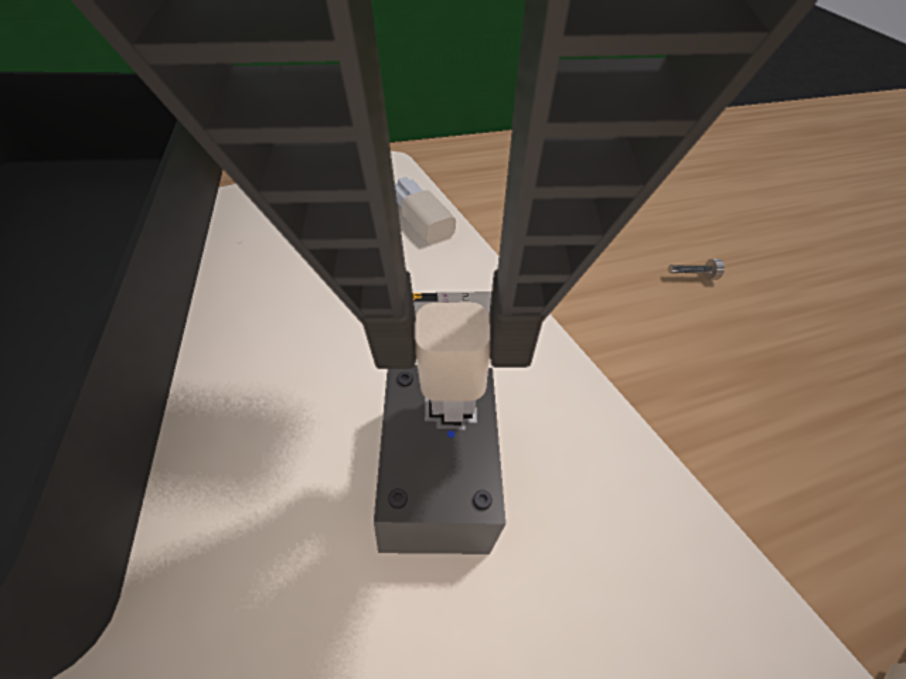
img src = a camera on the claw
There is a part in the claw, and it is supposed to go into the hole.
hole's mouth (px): (450, 406)
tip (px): (453, 403)
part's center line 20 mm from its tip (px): (453, 368)
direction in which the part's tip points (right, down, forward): [0.02, 0.54, 0.84]
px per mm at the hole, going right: 3.5
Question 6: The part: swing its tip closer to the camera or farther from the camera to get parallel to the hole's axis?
closer
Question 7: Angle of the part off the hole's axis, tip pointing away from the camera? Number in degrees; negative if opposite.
+7
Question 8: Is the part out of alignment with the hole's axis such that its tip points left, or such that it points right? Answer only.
right
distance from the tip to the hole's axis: 0.7 mm
